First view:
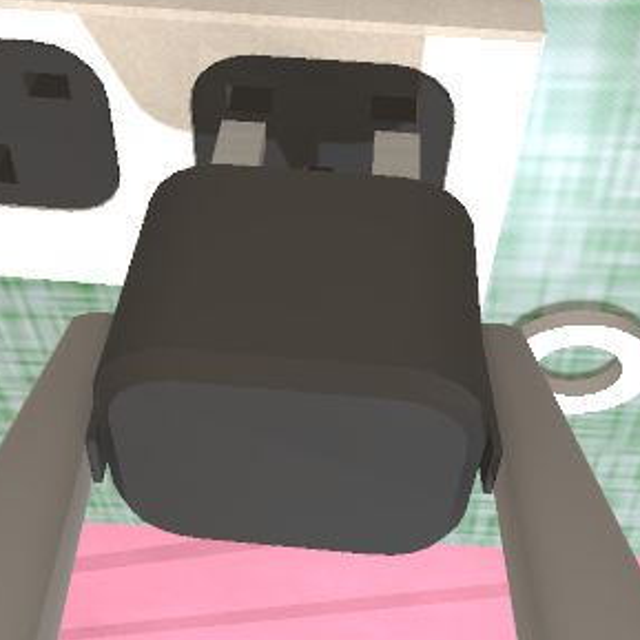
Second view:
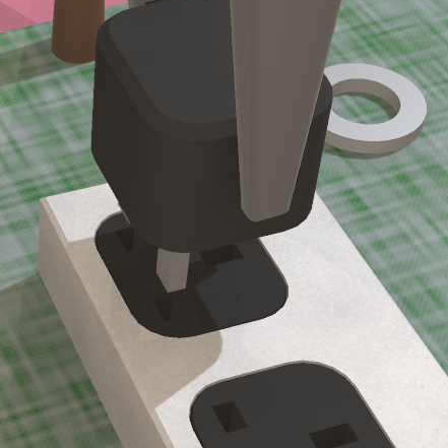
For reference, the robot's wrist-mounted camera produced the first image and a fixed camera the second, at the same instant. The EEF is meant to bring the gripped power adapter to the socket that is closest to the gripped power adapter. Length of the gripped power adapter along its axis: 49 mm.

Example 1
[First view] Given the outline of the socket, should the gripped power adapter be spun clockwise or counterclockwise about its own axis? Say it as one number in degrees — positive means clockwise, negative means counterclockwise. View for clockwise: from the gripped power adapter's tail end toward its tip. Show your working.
Across its tip, its midline runs from (225, 176) to (411, 190)
Matched to the socket, that would run from (225, 176) to (411, 190)
So it's rolled about 0°
Final answer: 0

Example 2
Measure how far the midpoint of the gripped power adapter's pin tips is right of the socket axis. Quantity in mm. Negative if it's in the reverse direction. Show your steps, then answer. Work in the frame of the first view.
Tip at (318, 183), socket at (319, 152)
Gap along the axis ≈ 7.4 mm
Pushed straight in, it lands at (321, 152)
Its miss has a component of 1.6 px right
Scale that way ≈ 6.32 px/mm
Offset = 1.6 / 6.32 = 0.3 mm
Final answer: 0.3
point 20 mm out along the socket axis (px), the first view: (309, 243)
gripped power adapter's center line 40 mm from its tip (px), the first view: (292, 410)
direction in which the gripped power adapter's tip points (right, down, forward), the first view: [0.09, -0.66, 0.74]
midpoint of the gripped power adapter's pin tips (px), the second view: (191, 237)
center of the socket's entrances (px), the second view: (189, 262)
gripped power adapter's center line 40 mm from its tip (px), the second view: (209, 89)
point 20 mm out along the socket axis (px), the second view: (197, 194)
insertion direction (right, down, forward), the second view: [0.00, 0.72, 0.69]
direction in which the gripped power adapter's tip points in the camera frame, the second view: [-0.01, 0.72, 0.69]
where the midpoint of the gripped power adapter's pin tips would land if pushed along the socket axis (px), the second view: (189, 261)
